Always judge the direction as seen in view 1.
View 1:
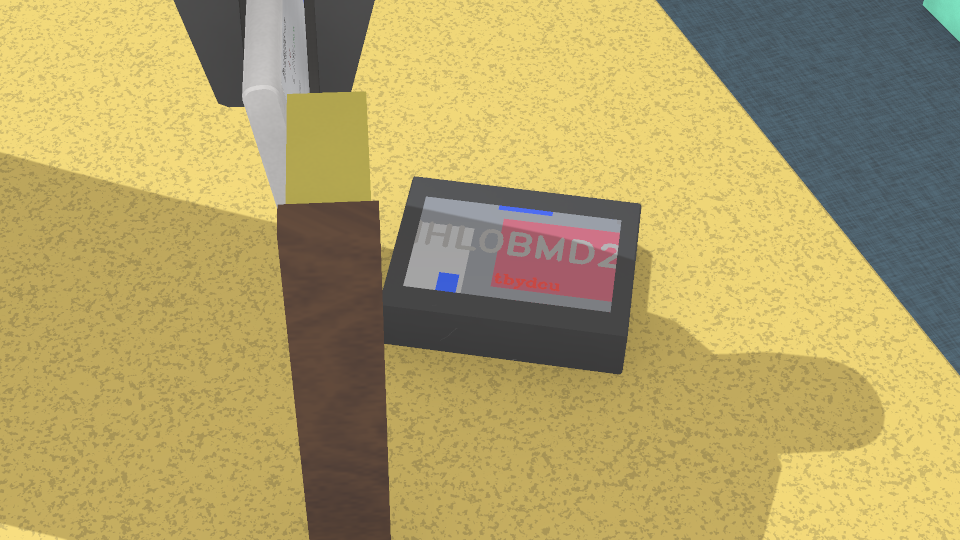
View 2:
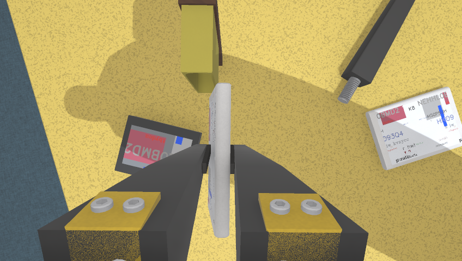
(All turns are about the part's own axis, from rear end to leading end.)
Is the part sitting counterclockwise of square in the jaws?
Yes
